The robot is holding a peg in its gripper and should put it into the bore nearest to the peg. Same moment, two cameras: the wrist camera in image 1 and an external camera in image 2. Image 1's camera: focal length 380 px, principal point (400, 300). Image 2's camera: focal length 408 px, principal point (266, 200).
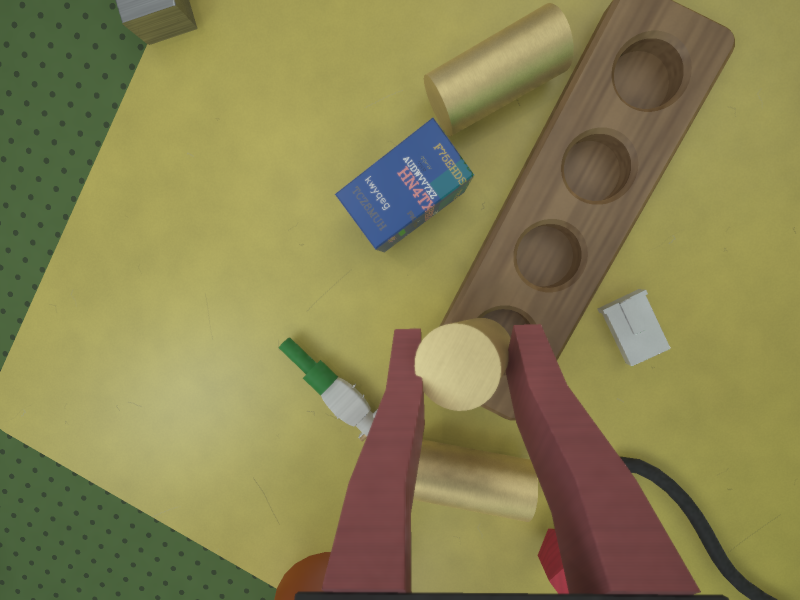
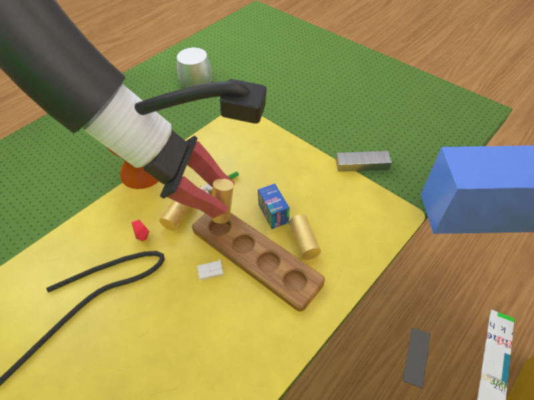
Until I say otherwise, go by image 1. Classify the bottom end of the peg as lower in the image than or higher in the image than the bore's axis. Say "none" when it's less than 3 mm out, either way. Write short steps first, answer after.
Tip at (481, 347), bore at (503, 340)
Gap along the axis ≈ 4.9 mm
Pushed straight in, it lands at (479, 345)
Its miss has a component of 5.0 px toward the bottom of the picture
Scale that way ≈ 2.33 px/mm
Offset = 5.0 / 2.33 = 2.1 mm
Answer: none
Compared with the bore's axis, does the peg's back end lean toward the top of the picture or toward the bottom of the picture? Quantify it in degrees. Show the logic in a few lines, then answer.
Tip at (481, 347)
50 mm back along its center line: (456, 366)
If it were straight, that would be at (508, 386)
The difference has a component of 17.0 px toward the top of the picture
At about 3.44 px/mm, that's 17.0 / 3.44 = 4.9 mm
Its back end leans asin(4.9 / 50) = 6° that way, so its tip points toward the bottom of the picture
Answer: 6° up
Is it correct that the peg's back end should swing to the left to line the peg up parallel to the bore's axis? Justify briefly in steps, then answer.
Tip at (481, 347)
50 mm back along its center line: (456, 366)
If it were straight, that would be at (508, 386)
The difference has a component of 50.8 px to the left
At about 3.56 px/mm, that's 50.8 / 3.56 = 14.3 mm
Its back end leans asin(14.3 / 50) = 17° that way, so its tip points to the right
Answer: No
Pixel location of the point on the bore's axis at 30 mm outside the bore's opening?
(522, 358)
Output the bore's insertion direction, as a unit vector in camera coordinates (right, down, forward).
[0.06, -0.09, 0.99]
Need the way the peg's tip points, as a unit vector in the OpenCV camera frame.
[0.34, 0.01, 0.94]
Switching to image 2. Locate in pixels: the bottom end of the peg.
(220, 217)
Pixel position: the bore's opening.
(219, 226)
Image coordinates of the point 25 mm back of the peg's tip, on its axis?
(221, 201)
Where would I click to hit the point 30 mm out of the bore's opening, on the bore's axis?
(217, 212)
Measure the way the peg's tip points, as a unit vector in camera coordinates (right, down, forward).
[-0.14, 0.79, 0.59]
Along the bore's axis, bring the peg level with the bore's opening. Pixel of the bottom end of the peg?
(220, 219)
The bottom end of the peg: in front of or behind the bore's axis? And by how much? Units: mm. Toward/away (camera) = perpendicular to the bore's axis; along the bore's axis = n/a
10.2 mm behind
